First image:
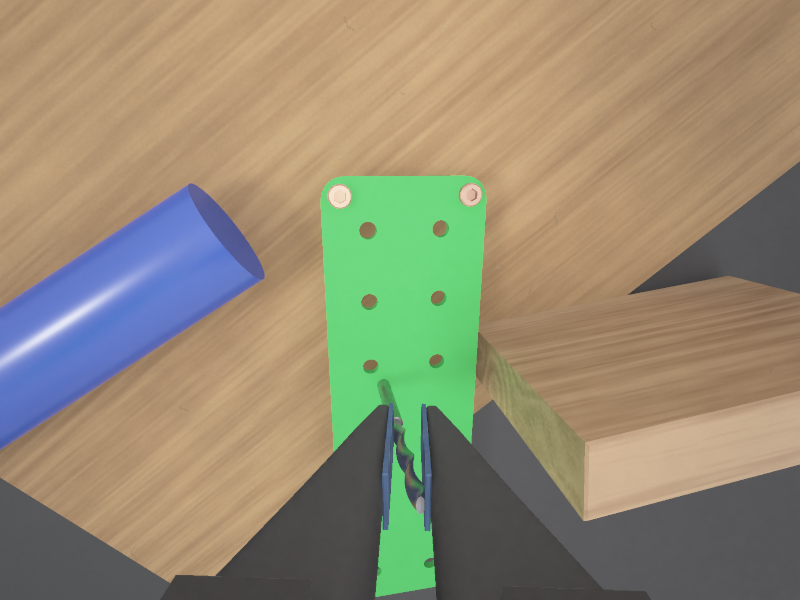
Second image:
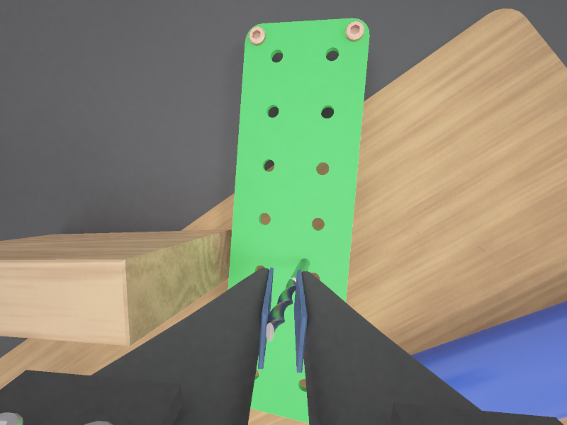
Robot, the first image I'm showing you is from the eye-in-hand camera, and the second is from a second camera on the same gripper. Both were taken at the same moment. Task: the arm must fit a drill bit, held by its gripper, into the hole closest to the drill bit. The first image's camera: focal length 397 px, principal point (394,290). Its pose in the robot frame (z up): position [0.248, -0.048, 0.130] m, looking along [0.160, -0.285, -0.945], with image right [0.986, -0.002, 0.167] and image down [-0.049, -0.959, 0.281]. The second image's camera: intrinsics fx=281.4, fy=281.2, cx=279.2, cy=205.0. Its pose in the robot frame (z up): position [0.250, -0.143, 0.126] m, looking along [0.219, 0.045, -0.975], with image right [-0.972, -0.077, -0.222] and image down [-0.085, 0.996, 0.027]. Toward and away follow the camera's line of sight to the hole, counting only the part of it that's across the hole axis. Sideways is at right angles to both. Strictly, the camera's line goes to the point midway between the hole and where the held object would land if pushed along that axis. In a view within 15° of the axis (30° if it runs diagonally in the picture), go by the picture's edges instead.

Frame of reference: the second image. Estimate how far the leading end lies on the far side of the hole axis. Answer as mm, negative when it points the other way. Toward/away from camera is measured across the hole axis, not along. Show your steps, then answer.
The second image: leading end at (304,263), hole at (313,278)
The first image: leading end at (383,384), hole at (370,366)
Let g be the gap along the axis, d the offset away from the second image's camera, and s the offset to the right in the second image
s ≈ -5.7 mm
In the second image it looks -4.4 mm out along the axis: 0.3 g + 0.95 d + 0.08 s = -4.4
In the first image it looks 6.6 mm out along the axis: 0.47 g - 0.76 d - 0.45 s = 6.6
Solving: g = 1.2 mm, d = -4.5 mm
Final answer: -4.5
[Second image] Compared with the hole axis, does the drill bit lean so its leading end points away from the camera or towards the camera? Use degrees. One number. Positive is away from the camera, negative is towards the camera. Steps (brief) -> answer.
If it were straight, the drill bit would be seen about 15° from end-on
It's seen about 18° from end-on
Its tail end leans 18 - 15 = 3° away from the camera, so its leading end points towards the camera
Final answer: -3
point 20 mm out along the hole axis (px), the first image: (378,399)
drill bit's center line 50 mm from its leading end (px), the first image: (417,493)
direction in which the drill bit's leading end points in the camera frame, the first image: [-0.17, -0.23, 0.96]
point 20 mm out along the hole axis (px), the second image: (307,295)
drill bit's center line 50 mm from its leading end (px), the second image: (273,324)
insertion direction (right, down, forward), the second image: [0.22, -0.03, 0.97]
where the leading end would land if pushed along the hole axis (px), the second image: (305,262)
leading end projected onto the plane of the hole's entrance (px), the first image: (382,382)
